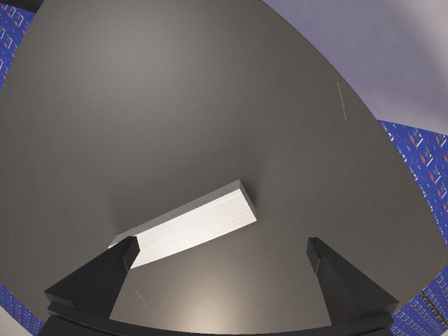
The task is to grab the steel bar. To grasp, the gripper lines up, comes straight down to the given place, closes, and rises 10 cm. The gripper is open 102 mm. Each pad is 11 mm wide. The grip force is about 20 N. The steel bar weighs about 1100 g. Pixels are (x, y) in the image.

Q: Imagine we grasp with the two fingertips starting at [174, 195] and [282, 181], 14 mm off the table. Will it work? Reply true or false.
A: false
